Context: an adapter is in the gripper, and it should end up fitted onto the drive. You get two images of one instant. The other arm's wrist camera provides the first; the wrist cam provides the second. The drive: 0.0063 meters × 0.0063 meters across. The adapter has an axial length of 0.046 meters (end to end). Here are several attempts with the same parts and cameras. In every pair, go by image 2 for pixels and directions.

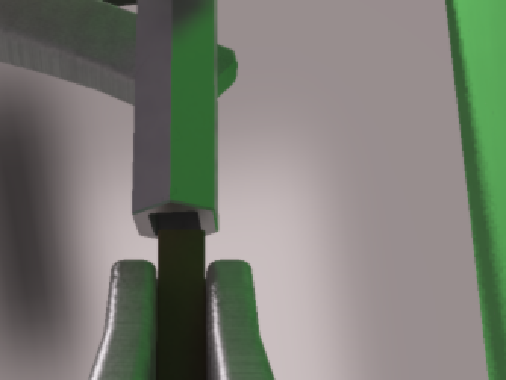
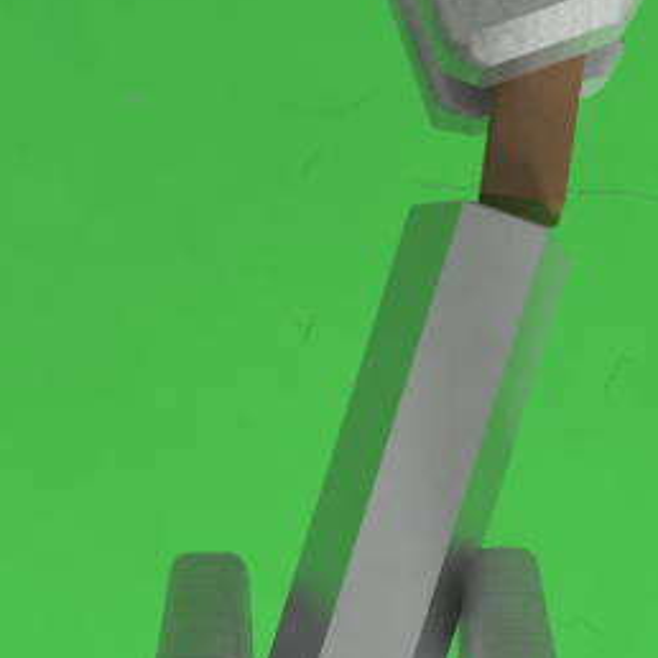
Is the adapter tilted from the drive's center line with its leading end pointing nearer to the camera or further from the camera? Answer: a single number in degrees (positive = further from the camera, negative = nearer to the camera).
0

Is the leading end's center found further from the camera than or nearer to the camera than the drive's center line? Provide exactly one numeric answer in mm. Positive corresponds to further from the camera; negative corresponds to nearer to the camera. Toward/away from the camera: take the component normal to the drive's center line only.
-0.9

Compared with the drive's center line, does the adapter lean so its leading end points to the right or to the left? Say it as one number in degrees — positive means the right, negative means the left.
+10

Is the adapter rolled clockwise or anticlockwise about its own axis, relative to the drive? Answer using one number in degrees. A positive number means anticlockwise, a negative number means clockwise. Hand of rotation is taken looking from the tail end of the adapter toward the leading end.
-7
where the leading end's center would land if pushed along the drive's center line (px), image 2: [496, 204]

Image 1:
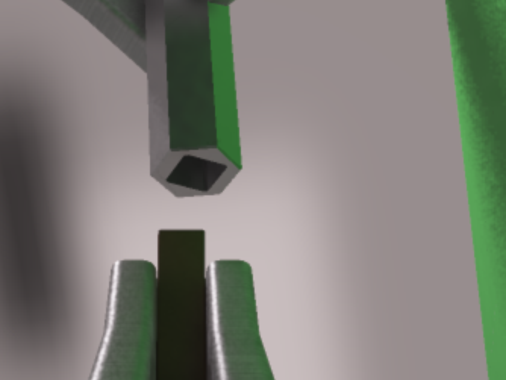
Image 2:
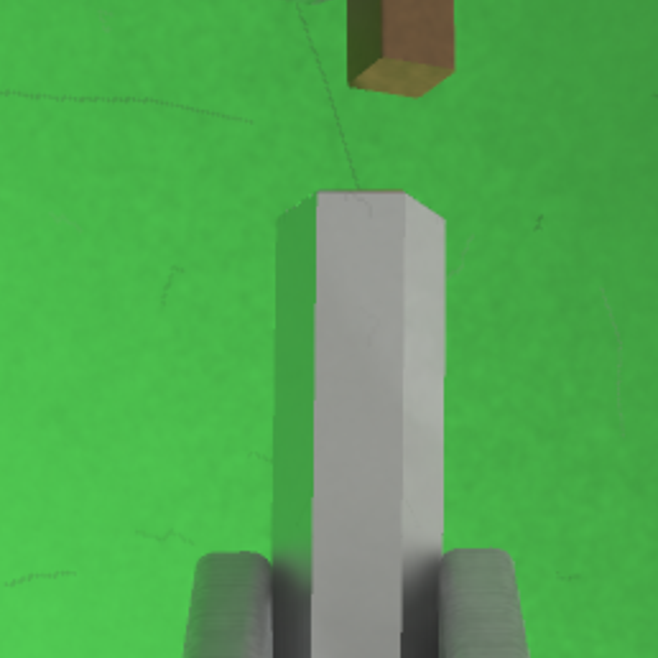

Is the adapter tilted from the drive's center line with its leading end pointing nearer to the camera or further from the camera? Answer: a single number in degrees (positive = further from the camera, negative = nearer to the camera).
+3

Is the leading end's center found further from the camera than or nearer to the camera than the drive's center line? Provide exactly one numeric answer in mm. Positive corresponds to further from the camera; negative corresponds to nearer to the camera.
+0.7

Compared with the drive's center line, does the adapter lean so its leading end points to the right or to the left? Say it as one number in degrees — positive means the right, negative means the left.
+1

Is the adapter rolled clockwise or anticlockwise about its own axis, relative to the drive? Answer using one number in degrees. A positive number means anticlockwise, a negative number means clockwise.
+26
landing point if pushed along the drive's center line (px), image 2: [359, 82]

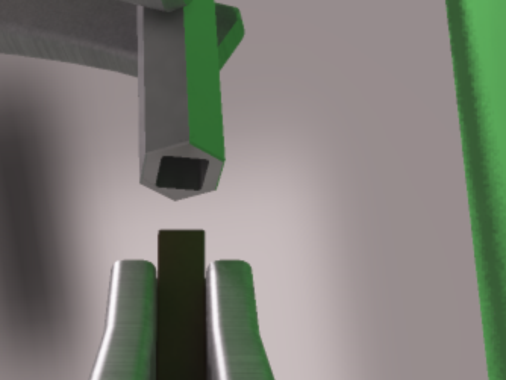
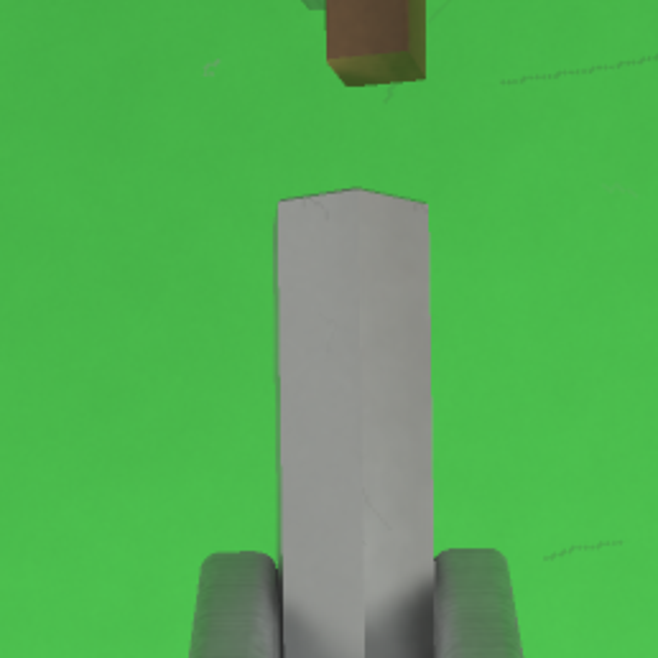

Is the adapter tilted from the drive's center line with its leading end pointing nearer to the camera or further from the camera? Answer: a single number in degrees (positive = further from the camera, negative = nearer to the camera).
+2

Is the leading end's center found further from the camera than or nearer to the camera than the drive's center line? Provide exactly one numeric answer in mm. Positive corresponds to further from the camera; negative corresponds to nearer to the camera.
+0.6

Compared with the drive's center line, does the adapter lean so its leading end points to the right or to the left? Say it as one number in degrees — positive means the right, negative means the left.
0

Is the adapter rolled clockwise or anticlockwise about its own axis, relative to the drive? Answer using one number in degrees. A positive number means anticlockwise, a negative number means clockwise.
+9
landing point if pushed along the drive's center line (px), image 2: [347, 73]

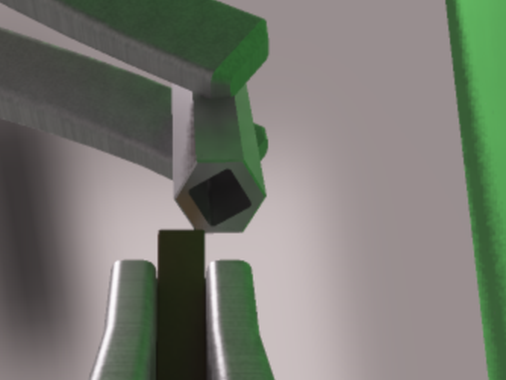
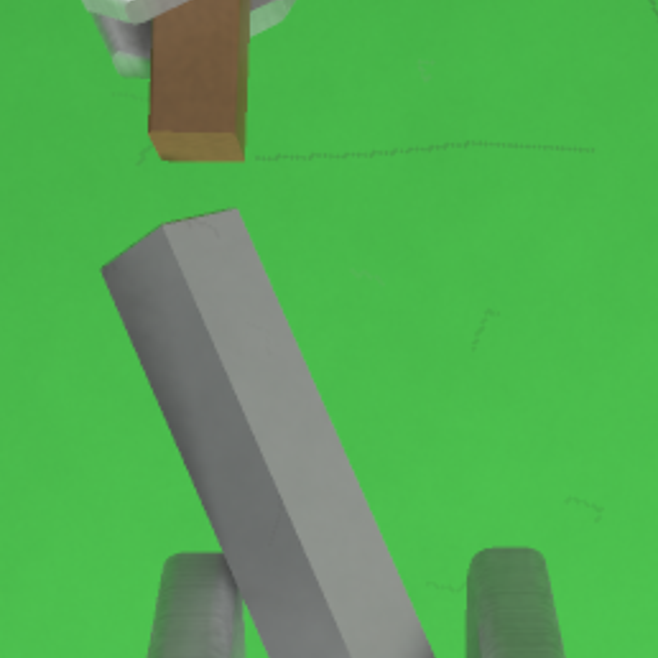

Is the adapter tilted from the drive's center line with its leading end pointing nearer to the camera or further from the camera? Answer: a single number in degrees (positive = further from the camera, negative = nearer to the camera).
+5

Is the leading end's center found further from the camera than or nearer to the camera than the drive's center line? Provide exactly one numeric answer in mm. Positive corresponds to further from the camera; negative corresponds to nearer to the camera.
+5.7

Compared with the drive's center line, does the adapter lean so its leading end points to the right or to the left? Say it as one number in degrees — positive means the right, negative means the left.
-25

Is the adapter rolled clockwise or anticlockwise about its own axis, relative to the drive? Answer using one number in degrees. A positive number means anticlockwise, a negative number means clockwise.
-31
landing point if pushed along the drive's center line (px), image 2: [176, 170]

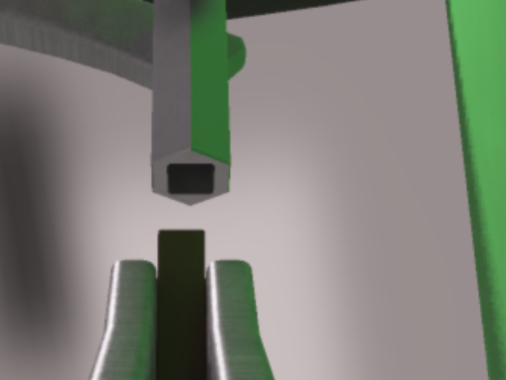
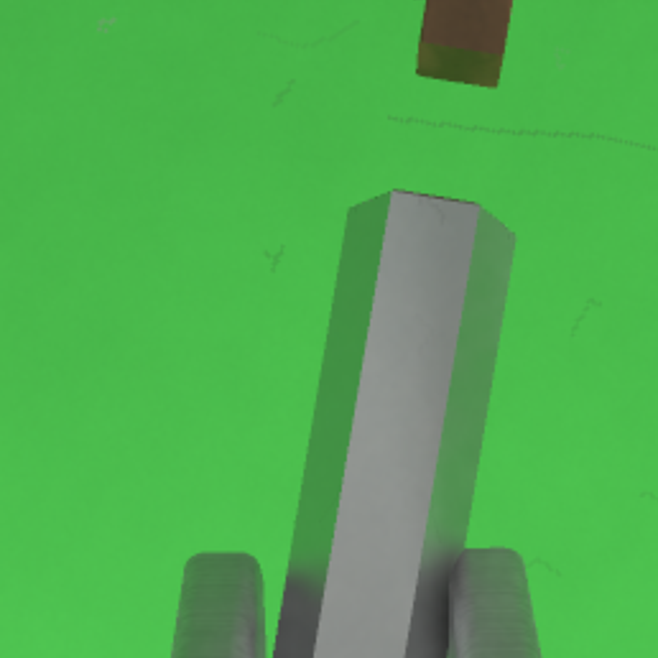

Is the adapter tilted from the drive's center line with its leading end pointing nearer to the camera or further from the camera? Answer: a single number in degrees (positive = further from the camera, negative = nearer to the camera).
0

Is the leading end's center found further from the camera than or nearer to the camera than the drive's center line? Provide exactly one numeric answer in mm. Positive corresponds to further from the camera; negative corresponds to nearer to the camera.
+1.3

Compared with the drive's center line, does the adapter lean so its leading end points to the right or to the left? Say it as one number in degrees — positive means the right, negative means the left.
0

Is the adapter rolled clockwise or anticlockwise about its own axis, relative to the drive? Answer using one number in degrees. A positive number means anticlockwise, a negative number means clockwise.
0
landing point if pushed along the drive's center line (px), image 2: [457, 72]

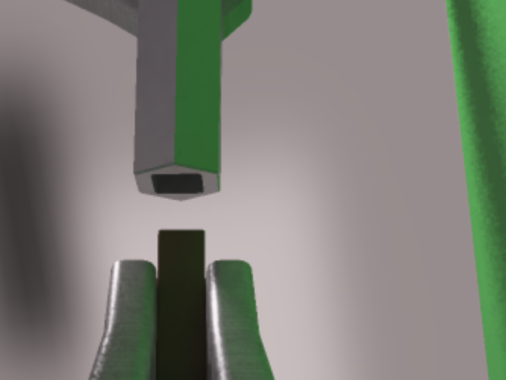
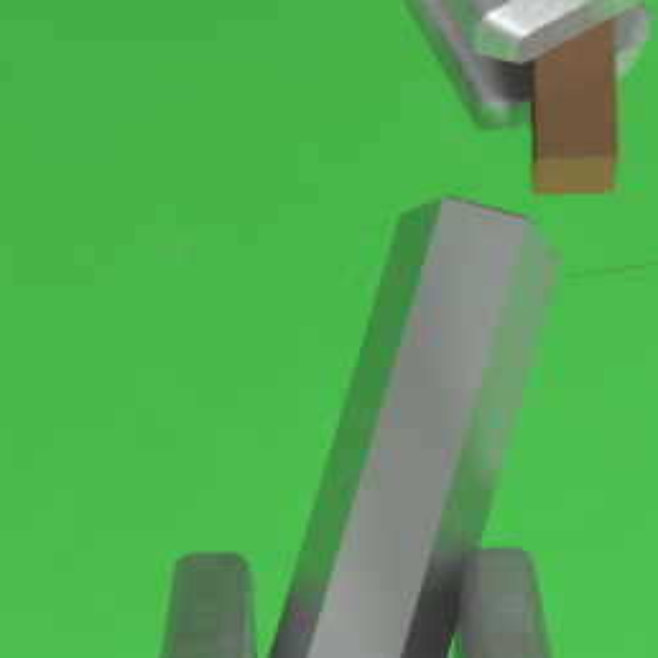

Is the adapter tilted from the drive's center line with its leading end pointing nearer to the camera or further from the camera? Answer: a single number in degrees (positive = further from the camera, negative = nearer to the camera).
0

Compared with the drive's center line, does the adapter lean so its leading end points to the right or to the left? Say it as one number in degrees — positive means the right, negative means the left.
+17

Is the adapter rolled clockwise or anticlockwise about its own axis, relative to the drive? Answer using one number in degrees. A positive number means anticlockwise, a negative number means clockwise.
-4
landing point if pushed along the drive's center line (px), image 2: [481, 177]
